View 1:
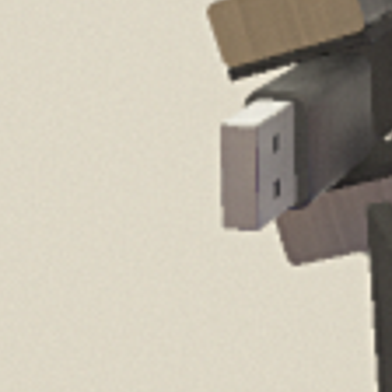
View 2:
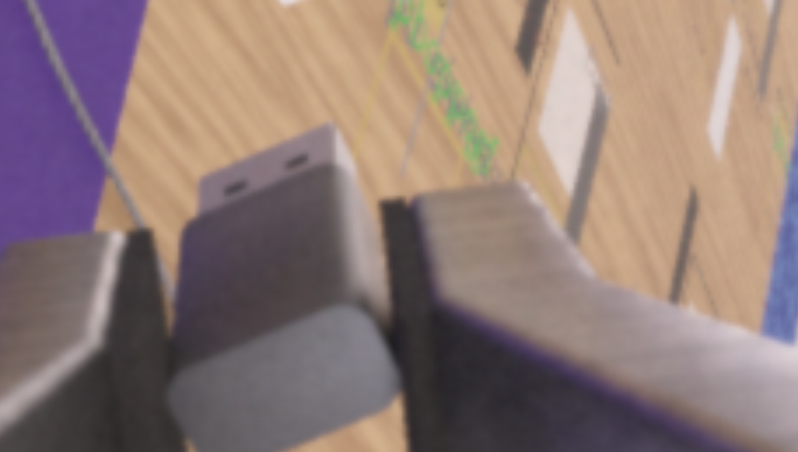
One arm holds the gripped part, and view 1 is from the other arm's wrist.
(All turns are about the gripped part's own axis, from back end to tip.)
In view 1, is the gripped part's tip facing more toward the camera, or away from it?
Toward

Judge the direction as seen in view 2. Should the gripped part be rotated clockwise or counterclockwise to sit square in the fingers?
Clockwise
